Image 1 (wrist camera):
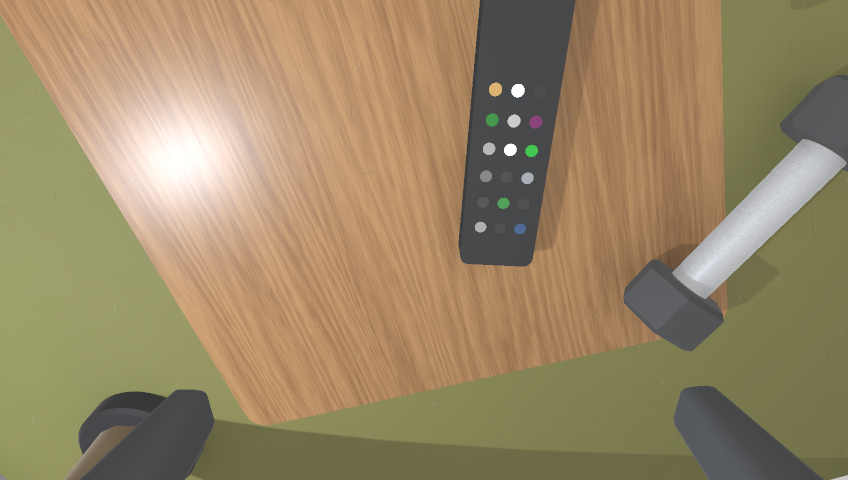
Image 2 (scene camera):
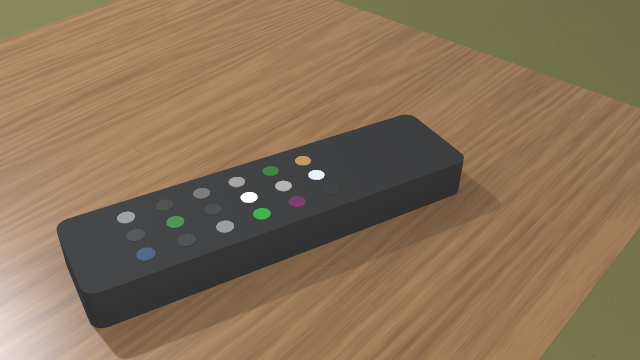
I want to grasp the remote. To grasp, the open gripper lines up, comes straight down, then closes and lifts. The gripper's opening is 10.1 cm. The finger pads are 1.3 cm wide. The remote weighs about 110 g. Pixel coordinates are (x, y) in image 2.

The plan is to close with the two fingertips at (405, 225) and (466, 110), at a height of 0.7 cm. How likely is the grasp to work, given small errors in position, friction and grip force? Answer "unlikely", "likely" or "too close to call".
unlikely
